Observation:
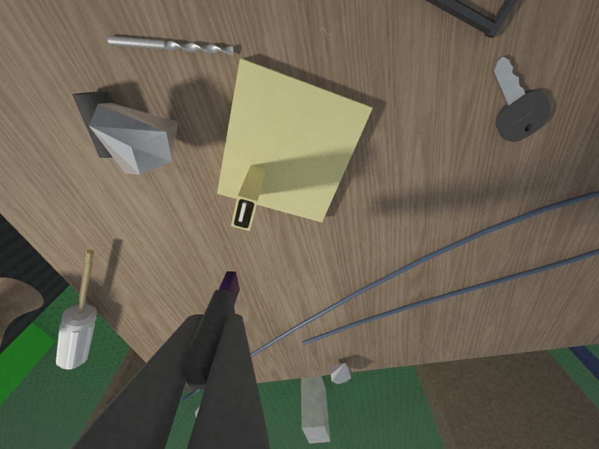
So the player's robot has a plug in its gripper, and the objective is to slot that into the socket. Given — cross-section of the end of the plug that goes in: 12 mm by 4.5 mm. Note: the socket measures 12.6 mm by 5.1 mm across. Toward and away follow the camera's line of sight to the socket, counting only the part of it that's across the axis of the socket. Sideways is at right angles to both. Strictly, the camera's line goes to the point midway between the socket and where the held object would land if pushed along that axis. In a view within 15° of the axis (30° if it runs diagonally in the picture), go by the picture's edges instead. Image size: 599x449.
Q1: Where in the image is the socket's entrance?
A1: (243, 214)

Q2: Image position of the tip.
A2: (233, 280)

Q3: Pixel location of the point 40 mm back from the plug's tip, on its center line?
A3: (198, 368)

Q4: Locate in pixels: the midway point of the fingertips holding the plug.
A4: (216, 316)

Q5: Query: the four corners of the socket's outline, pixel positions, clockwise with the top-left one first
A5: (240, 200), (252, 203), (246, 226), (235, 224)

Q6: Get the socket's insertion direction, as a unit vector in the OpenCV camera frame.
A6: [-0.01, -0.54, 0.84]

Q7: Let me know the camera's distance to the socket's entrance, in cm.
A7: 11.6 cm

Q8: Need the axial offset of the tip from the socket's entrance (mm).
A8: 12 mm

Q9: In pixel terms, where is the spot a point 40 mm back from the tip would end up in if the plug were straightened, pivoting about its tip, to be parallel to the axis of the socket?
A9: (208, 368)

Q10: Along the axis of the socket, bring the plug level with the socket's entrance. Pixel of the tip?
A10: (238, 263)

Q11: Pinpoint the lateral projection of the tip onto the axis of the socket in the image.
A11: (238, 229)

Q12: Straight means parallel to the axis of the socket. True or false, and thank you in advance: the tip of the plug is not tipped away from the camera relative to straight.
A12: True

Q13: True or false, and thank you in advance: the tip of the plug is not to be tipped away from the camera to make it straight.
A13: False

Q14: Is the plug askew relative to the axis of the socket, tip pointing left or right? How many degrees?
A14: right, 4°

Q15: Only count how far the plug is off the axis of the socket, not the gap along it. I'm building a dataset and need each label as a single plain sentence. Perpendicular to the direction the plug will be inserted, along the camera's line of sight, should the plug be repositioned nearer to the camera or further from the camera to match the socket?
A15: It should be repositioned nearer to the camera.

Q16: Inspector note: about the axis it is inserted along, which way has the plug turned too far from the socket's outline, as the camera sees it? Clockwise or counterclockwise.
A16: counterclockwise

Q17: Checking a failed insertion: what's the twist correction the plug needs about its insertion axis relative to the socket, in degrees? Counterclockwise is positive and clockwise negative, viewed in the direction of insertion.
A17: -19°
